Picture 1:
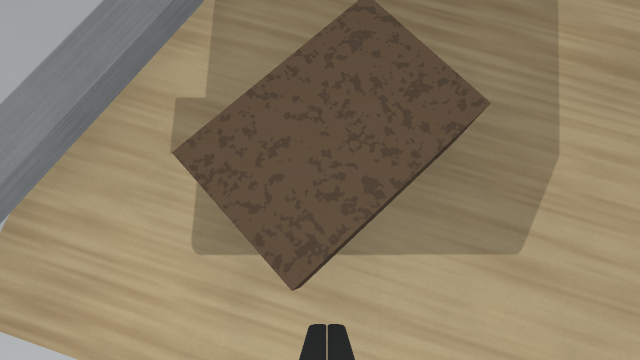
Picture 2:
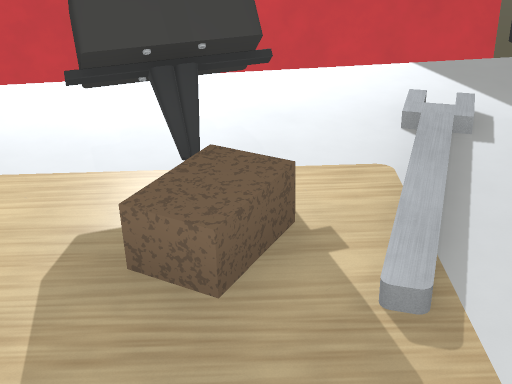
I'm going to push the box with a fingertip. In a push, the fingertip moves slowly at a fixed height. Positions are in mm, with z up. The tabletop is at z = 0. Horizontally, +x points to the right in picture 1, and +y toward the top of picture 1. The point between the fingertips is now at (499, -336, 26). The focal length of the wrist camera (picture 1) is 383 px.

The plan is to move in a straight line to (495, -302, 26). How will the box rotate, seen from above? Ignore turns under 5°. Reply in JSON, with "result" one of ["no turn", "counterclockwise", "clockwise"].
{"result": "clockwise"}

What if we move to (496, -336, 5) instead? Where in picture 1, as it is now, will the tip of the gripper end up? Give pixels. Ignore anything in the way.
(317, 322)

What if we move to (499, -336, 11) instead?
(326, 324)
